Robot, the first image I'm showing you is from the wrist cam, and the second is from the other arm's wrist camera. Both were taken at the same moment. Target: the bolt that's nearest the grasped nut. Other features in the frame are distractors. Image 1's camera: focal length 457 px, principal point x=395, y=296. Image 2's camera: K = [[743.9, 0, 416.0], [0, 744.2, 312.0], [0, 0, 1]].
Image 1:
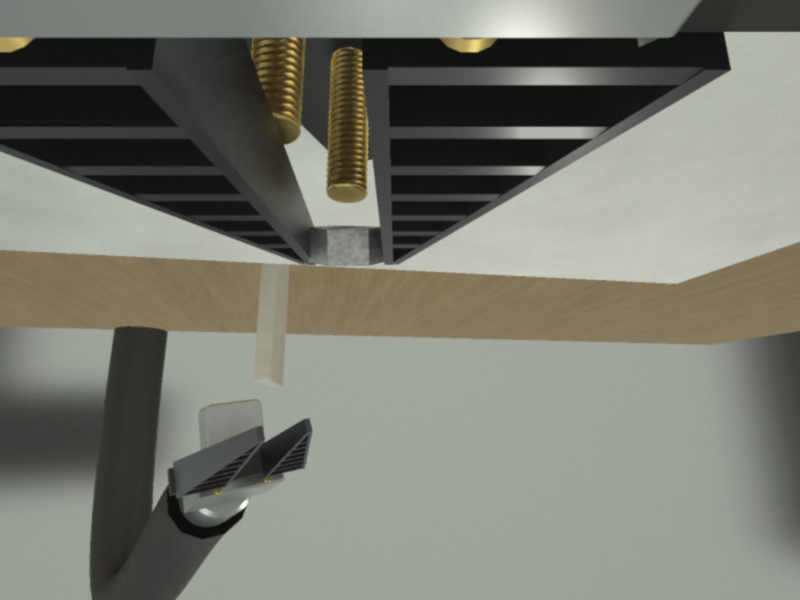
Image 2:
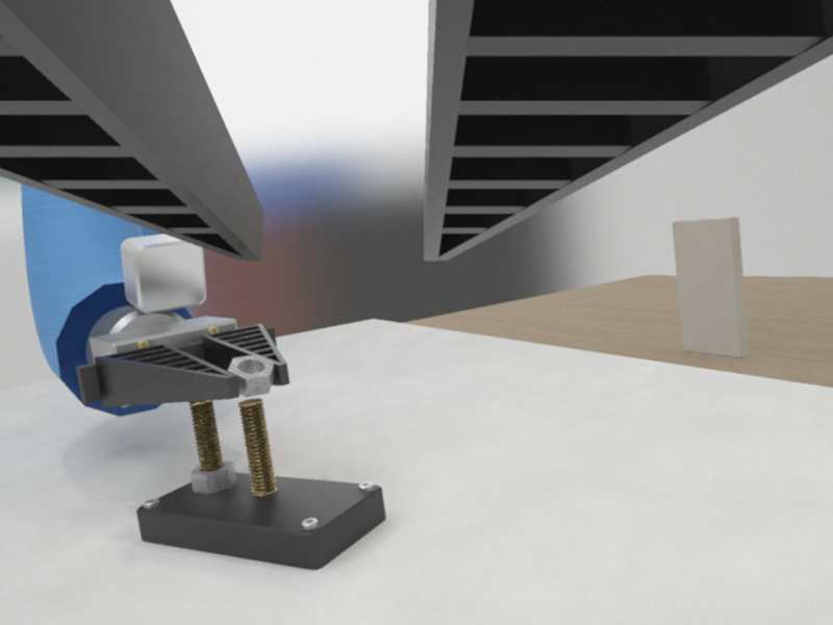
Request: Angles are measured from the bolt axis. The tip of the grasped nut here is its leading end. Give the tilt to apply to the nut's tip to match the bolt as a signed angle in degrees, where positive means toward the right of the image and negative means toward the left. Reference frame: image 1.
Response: +2°

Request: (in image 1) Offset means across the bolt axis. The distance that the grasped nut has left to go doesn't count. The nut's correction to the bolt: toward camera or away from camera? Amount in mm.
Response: Toward camera, 2.9 mm.

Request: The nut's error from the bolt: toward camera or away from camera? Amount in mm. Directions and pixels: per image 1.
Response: Away from camera, 2.9 mm.

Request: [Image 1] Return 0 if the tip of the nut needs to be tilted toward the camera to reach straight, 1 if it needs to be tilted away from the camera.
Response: 1
